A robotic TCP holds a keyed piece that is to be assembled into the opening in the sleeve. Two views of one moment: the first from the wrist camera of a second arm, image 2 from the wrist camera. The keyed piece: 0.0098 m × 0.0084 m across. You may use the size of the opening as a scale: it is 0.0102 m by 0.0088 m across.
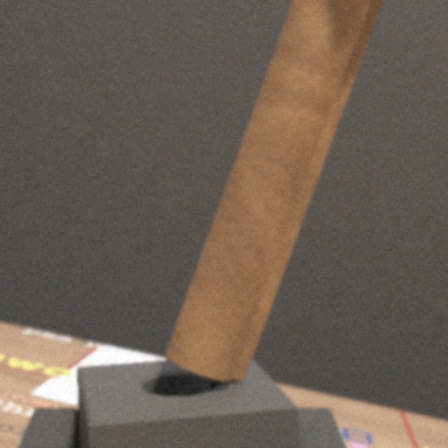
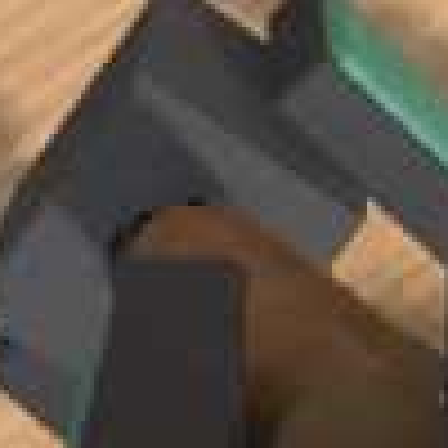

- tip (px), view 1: (199, 366)
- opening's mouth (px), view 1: (178, 383)
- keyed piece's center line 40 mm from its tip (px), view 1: (315, 45)
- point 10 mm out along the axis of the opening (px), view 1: (177, 301)
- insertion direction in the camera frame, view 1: [0.02, 0.99, 0.14]
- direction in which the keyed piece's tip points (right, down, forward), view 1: [-0.34, 0.94, 0.05]
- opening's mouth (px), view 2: (163, 268)
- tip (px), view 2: (188, 263)
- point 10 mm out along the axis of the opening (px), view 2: (149, 332)
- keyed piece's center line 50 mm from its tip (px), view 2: (296, 389)
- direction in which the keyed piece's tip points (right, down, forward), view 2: [-0.20, 0.09, 0.97]
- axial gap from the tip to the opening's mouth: 2.2 mm
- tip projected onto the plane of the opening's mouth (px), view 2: (191, 250)
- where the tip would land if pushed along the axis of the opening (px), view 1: (199, 384)

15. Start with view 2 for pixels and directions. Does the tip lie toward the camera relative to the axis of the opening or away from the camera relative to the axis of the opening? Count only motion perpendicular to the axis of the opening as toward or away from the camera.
toward

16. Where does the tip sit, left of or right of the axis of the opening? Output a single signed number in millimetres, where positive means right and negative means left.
+1.7

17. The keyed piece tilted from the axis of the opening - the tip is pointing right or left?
left

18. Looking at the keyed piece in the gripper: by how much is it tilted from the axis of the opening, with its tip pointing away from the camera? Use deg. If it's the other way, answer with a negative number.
+20.0

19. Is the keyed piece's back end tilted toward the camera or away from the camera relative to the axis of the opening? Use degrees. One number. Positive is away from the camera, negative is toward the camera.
-20.0

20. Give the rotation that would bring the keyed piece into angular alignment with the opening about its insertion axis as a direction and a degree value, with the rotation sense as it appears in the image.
clockwise 2.9 deg

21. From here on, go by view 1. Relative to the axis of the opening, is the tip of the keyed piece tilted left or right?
left
